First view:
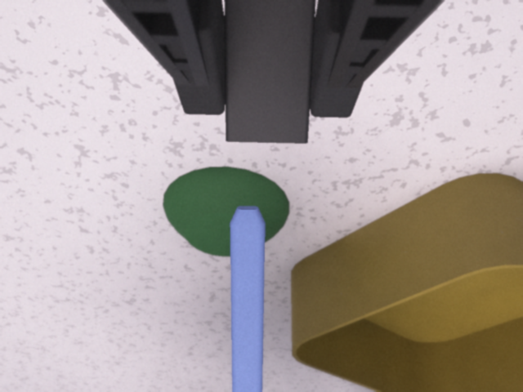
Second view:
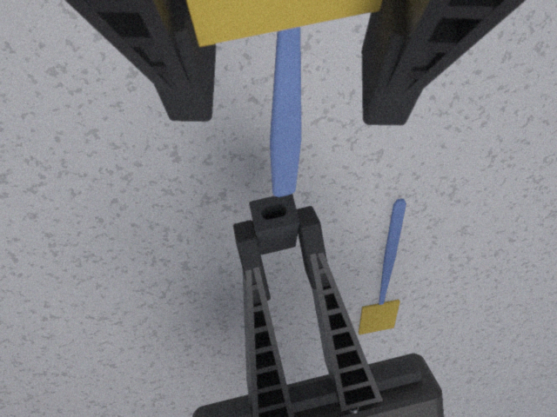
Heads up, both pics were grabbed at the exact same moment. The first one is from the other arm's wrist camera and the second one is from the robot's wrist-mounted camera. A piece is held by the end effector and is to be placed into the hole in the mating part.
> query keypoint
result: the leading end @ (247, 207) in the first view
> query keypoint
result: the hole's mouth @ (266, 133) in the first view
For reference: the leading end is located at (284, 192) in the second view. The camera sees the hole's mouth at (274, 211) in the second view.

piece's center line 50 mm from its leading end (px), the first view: (247, 374)
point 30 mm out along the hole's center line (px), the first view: (264, 250)
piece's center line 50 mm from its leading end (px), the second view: (285, 149)
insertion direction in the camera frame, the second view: [0.00, 0.25, 0.97]
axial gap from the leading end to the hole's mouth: 19.2 mm
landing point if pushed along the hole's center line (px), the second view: (283, 206)
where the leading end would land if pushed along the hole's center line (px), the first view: (248, 131)

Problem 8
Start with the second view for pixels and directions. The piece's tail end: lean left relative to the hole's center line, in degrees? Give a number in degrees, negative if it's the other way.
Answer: -0.1

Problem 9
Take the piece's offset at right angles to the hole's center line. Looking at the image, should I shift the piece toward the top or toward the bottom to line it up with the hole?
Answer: Shift it toward the bottom of the image.

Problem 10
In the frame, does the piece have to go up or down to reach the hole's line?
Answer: It has to go down in the frame.

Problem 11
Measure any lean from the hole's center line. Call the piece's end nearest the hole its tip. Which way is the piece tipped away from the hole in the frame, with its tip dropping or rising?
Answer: rising

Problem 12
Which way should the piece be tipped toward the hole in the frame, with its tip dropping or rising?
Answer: dropping

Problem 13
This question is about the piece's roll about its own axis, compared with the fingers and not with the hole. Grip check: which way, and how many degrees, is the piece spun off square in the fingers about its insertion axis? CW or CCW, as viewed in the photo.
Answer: CCW 13.7°

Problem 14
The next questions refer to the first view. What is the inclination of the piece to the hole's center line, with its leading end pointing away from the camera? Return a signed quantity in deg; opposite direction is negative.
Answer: 2.1

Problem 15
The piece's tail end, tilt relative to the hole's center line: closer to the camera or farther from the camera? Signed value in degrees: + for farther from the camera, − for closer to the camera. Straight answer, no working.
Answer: -2.1
